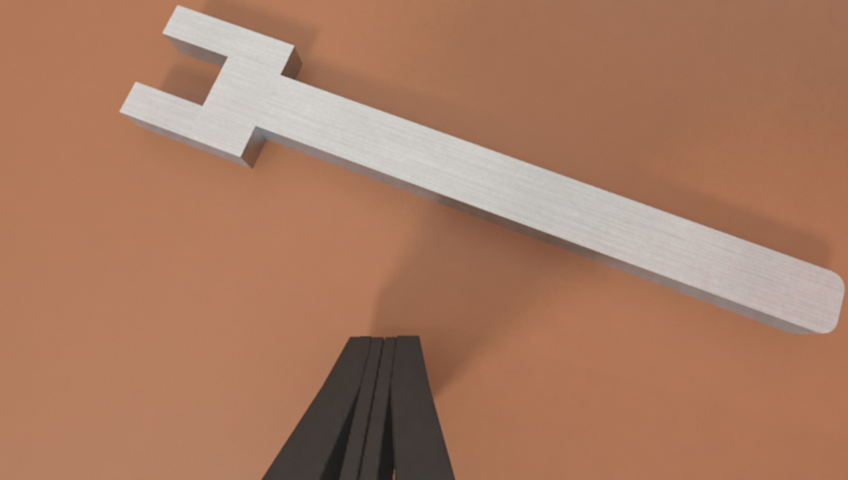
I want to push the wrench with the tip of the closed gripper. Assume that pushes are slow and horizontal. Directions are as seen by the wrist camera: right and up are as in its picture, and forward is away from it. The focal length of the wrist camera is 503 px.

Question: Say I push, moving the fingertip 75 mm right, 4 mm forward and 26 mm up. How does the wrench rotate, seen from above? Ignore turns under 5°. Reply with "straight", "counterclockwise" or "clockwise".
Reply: counterclockwise
